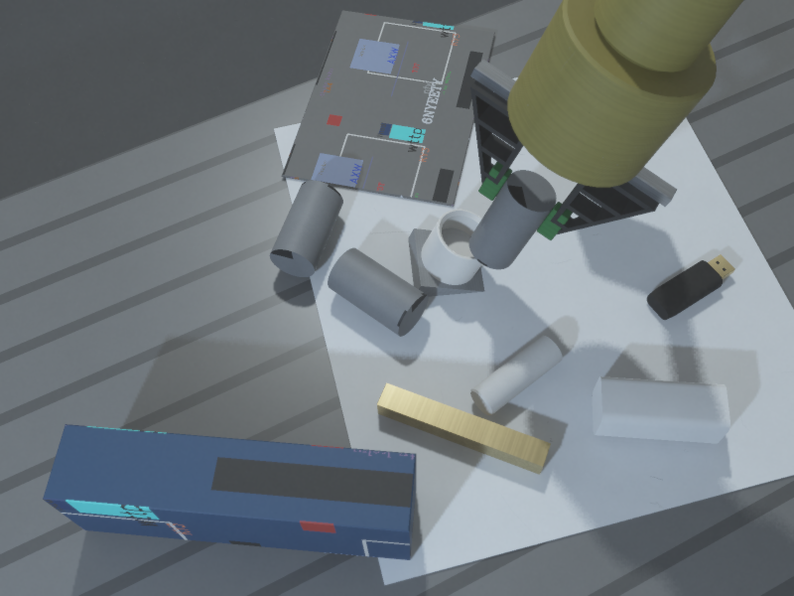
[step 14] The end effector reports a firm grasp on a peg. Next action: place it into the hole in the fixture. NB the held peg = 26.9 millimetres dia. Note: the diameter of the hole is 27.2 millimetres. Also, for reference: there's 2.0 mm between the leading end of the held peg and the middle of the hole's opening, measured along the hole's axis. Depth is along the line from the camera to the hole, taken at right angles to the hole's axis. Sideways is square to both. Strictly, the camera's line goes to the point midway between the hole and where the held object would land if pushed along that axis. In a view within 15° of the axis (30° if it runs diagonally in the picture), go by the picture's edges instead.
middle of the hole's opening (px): (466, 234)
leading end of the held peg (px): (491, 249)
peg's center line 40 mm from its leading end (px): (523, 202)
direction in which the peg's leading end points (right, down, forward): [-0.31, 0.53, 0.79]
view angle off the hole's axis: 42°
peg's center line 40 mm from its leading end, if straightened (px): (523, 205)
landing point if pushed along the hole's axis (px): (490, 251)
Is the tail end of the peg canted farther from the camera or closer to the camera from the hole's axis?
farther
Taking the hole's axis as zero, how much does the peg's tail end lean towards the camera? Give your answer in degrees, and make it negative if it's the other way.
-3
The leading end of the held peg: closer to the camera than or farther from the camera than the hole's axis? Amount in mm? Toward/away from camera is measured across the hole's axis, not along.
closer, 0.3 mm
